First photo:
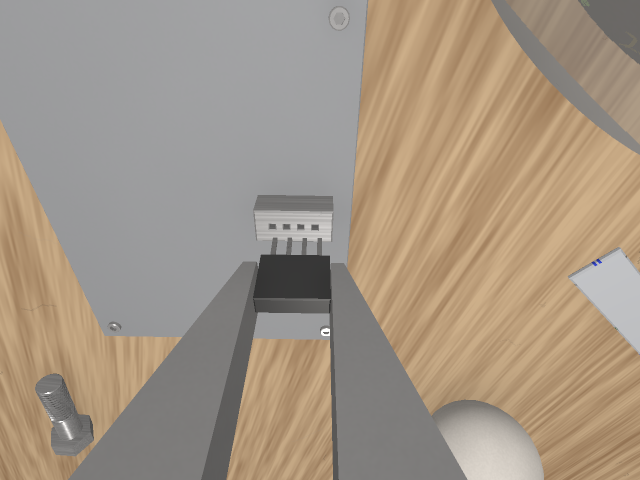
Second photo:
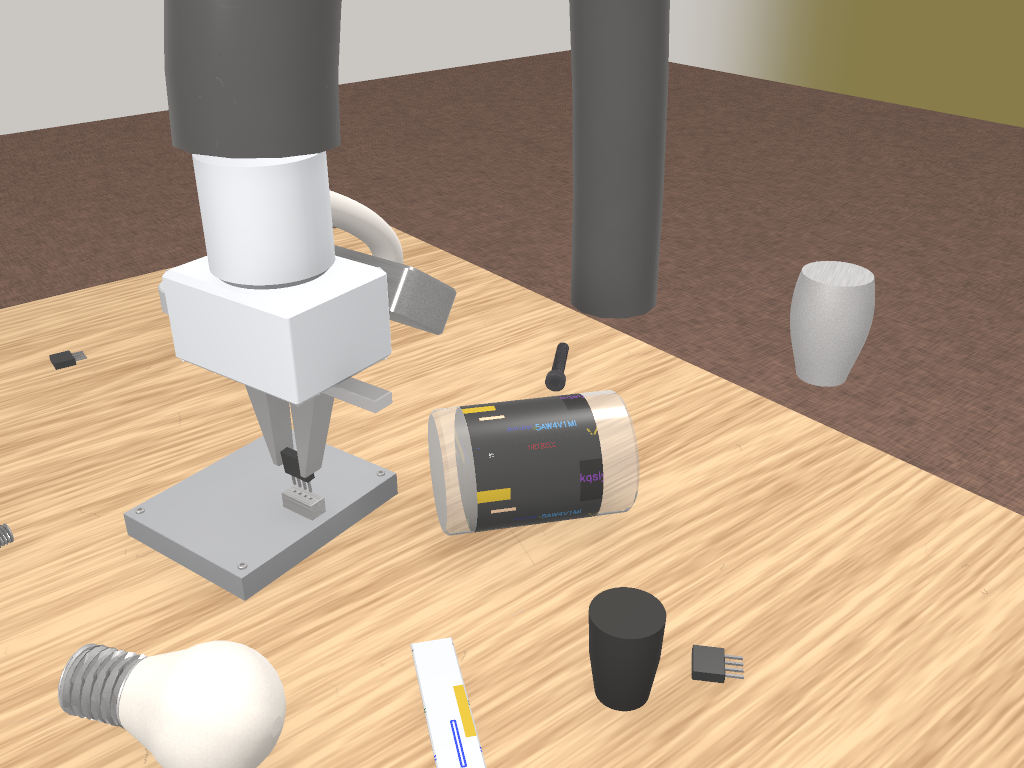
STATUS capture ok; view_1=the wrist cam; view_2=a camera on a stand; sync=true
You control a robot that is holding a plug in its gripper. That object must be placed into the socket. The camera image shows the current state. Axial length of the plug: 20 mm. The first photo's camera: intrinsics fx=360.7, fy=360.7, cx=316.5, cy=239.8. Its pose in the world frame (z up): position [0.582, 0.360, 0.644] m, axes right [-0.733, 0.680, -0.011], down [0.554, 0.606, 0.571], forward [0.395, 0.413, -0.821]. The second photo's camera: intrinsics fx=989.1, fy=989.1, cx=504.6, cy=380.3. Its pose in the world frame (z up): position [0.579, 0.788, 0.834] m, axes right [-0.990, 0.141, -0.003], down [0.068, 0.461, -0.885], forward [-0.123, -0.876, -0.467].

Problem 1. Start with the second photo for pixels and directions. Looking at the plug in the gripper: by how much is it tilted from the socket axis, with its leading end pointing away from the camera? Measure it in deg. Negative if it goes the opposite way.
+4
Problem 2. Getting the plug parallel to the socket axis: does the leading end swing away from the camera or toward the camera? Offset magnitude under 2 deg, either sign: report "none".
Toward
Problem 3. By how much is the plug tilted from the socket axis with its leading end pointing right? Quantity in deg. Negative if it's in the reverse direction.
+5
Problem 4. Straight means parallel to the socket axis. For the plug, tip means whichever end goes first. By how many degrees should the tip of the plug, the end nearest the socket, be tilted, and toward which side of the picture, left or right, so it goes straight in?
5° to the left
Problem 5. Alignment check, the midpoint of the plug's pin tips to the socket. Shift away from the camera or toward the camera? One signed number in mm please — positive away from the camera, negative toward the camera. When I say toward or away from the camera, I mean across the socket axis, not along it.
+1.2
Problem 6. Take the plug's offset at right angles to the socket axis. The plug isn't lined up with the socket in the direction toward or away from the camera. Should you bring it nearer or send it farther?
Farther
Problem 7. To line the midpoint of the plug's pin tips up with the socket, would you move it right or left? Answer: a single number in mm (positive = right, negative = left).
-0.4
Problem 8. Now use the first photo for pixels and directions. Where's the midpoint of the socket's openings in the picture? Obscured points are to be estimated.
(293, 227)
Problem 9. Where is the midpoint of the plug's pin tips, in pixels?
(297, 239)
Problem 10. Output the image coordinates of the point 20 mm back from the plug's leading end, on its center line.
(292, 306)
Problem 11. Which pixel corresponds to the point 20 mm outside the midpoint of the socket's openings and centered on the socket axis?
(287, 281)
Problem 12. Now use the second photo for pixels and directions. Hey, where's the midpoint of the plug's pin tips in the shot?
(302, 487)
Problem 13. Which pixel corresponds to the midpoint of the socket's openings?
(302, 494)
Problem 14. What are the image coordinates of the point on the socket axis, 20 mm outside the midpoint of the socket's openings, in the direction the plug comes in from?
(298, 458)
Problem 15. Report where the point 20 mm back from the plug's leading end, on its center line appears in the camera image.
(295, 454)
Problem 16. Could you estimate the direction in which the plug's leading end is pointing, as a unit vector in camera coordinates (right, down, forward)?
[0.07, 0.83, 0.55]
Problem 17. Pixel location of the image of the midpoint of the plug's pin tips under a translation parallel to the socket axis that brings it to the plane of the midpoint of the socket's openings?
(303, 495)
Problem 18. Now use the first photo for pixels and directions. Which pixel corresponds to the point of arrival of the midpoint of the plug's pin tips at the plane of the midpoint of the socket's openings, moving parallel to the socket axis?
(298, 229)
